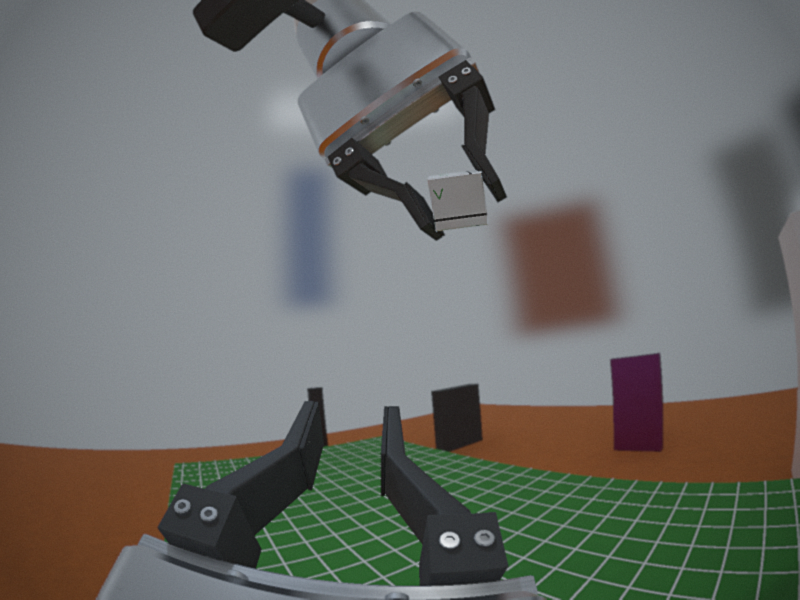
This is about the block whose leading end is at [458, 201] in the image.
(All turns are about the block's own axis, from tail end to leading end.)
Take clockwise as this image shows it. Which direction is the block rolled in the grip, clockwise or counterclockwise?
Clockwise
